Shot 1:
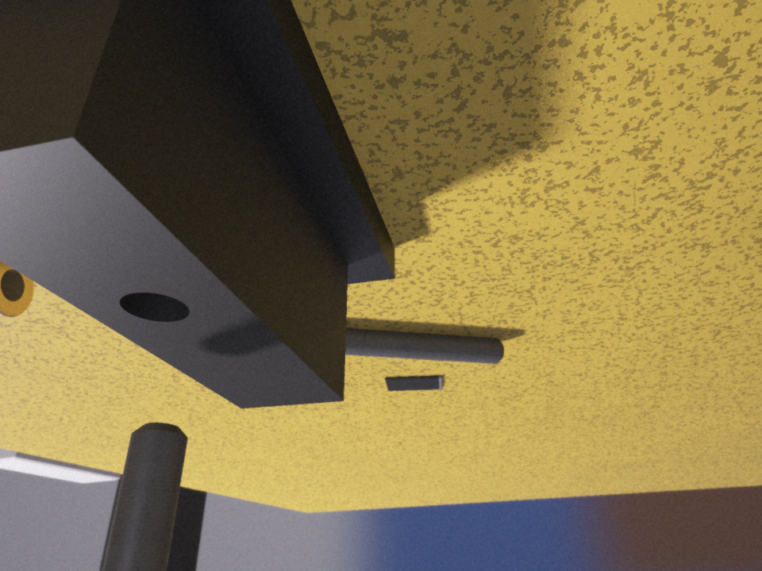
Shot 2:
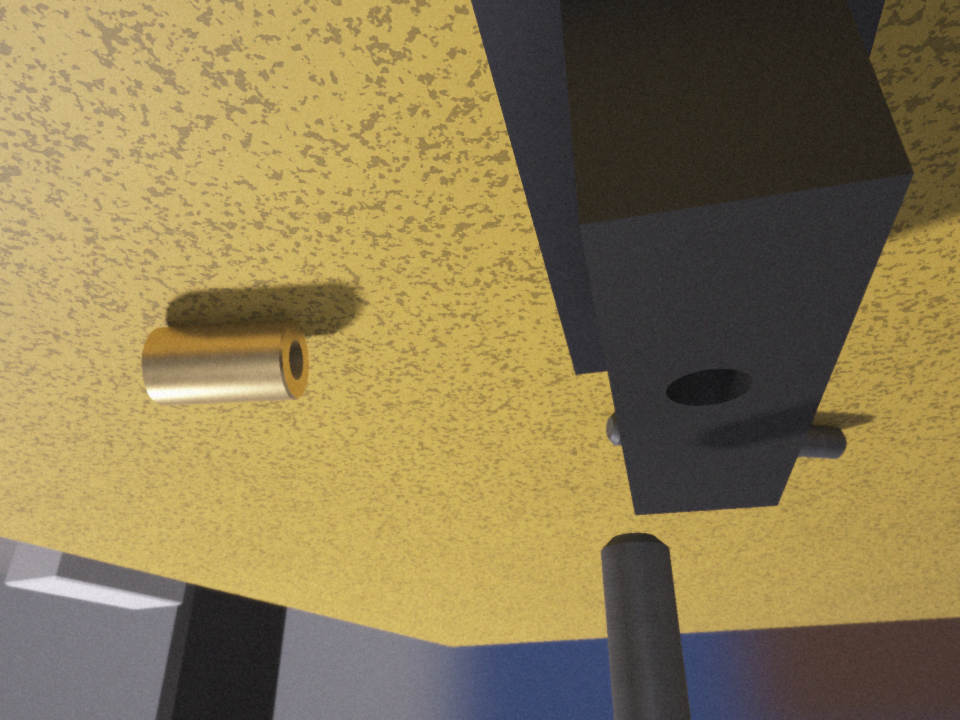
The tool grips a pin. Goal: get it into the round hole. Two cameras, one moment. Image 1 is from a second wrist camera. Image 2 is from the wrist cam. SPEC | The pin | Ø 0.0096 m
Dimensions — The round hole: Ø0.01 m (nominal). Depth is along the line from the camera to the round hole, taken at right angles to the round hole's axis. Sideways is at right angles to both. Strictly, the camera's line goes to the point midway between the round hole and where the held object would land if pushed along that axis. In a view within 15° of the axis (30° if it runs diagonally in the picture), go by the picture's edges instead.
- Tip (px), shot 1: [161, 426]
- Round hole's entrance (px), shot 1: [155, 307]
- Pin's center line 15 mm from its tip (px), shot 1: [145, 516]
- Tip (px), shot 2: [633, 538]
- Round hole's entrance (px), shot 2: [709, 388]
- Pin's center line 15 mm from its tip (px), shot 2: [645, 651]
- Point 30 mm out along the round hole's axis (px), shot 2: [755, 659]
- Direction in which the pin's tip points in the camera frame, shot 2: [0.00, -0.88, 0.48]
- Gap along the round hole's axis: 11.5 mm
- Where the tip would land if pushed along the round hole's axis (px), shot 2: [625, 462]
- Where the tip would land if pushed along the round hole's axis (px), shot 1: [173, 366]
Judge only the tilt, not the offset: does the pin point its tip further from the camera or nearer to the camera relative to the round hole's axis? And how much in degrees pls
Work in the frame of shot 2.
0°
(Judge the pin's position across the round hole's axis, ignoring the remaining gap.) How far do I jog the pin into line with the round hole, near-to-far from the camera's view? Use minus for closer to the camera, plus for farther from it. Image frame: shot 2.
-22.7 mm
